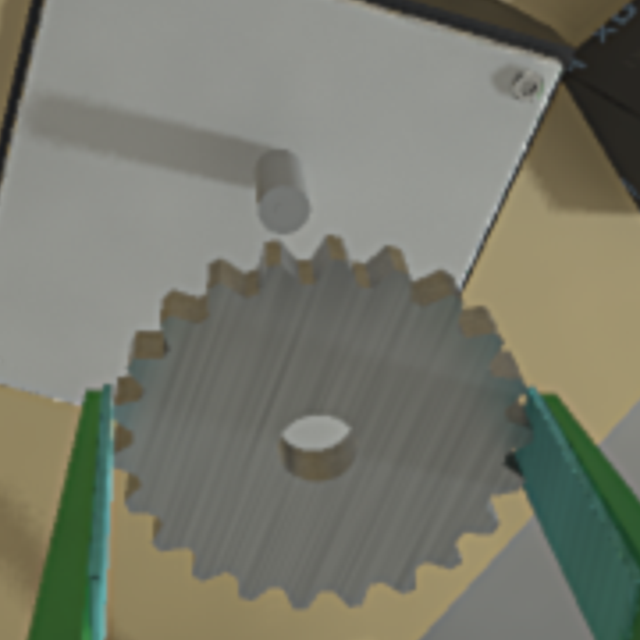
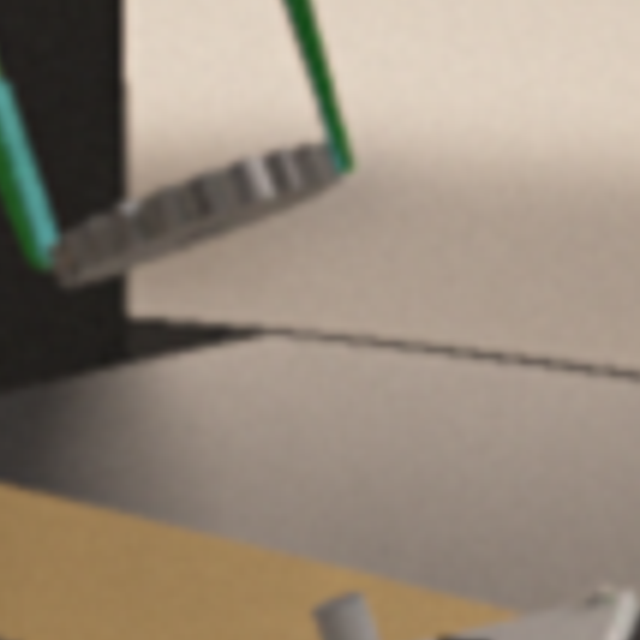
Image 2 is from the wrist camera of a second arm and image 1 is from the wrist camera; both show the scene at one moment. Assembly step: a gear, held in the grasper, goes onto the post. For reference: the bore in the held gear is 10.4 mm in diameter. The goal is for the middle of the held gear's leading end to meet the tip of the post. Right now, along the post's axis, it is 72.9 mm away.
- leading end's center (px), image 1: (313, 418)
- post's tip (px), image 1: (284, 210)
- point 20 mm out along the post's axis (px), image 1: (290, 254)
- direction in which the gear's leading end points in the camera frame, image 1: [0.07, -0.44, 0.89]
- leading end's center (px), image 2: (201, 233)
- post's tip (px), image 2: (336, 601)
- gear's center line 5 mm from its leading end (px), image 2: (191, 207)
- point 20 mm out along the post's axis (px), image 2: (301, 501)
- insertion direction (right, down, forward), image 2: [0.35, 0.91, 0.21]
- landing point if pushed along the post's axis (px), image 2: (336, 601)
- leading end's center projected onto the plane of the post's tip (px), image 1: (284, 210)
